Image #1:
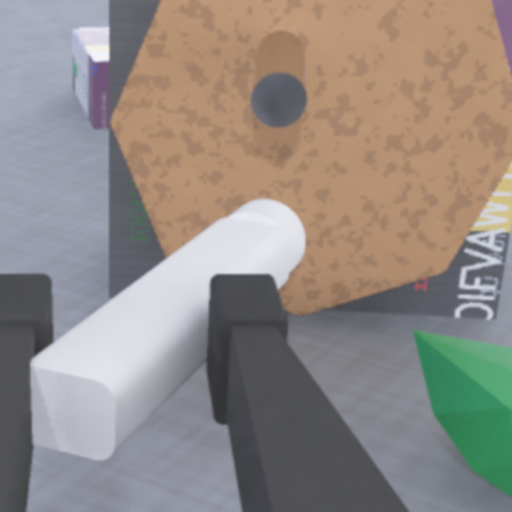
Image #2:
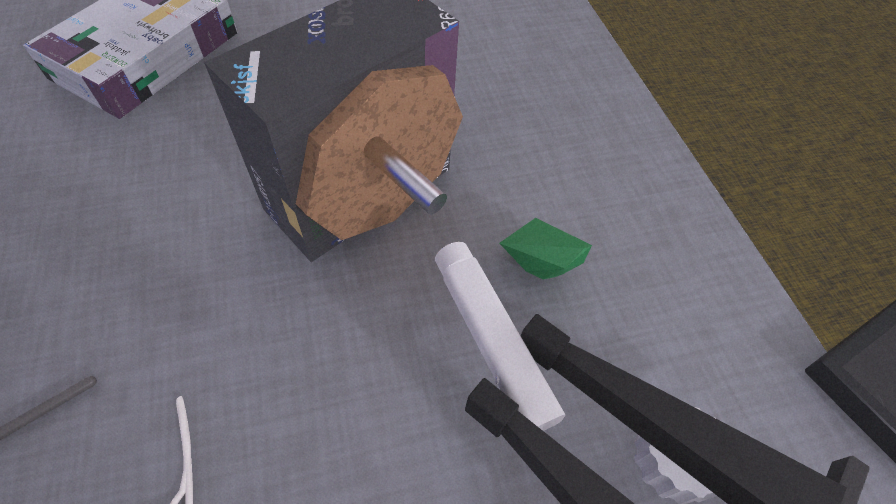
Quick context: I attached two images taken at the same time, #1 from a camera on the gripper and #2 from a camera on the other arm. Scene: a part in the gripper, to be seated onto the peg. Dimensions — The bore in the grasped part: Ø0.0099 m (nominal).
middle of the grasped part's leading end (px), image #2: [450, 252]
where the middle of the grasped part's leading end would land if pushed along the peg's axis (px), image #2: [435, 238]
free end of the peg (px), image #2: [437, 204]
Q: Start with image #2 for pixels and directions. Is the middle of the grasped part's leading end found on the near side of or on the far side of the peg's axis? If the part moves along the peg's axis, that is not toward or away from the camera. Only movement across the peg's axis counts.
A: far side
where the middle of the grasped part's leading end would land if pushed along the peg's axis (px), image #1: [268, 220]
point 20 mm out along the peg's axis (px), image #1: [277, 131]
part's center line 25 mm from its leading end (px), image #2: [479, 304]
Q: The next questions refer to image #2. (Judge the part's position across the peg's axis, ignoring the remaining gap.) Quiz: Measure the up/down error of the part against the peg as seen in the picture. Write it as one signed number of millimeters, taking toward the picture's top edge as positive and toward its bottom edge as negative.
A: -10.1 mm
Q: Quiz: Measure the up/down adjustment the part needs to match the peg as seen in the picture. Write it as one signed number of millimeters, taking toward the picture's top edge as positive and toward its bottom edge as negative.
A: +10.1 mm
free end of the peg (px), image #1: [278, 100]
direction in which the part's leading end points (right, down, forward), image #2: [-0.41, -0.75, 0.52]
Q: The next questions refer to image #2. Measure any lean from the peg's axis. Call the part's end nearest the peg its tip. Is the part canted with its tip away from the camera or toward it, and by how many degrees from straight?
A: Tip away from the camera, 10°
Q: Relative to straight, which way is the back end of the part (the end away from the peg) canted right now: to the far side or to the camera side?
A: Camera side
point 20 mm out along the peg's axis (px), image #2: [475, 238]
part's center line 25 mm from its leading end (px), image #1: [213, 284]
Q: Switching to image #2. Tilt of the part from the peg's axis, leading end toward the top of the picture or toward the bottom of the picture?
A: up
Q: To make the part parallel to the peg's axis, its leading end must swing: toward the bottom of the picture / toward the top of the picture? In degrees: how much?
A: down, 16°
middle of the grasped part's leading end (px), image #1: [267, 237]
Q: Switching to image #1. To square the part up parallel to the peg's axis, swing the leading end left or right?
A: left
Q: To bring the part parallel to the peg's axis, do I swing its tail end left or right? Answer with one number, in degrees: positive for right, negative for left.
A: +18
